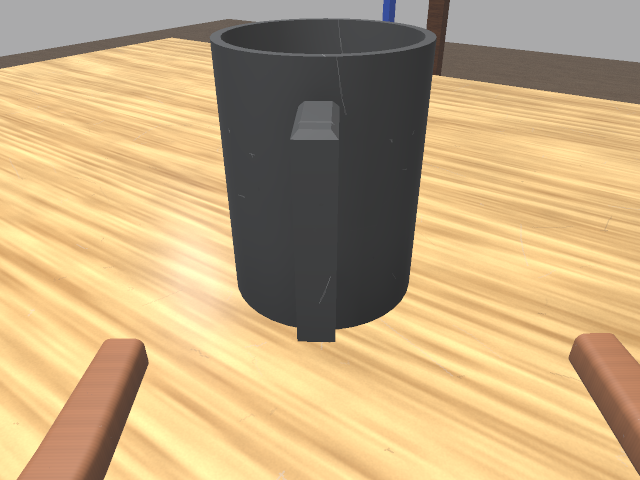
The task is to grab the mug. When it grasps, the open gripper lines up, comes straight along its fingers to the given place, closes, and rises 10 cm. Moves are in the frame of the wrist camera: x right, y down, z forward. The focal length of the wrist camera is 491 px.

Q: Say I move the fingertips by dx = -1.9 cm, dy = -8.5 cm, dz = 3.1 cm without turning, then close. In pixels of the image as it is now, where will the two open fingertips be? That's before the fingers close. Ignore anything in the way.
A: [117, 39] and [451, 37]

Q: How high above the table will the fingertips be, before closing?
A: 10.3 cm

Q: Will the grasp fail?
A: Yes.

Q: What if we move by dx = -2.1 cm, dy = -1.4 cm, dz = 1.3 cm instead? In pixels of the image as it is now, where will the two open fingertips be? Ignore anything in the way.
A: [84, 288] and [464, 284]

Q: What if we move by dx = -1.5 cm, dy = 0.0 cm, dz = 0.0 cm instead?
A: [81, 353] and [506, 348]

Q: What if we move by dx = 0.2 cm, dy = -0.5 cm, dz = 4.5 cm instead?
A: [203, 305] and [507, 302]

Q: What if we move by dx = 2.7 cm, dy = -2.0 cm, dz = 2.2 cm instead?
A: [273, 262] and [629, 259]

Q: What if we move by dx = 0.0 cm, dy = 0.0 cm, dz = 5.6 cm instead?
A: [204, 315] and [488, 312]

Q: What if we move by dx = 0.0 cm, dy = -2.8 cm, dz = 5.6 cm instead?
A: [204, 233] and [488, 230]
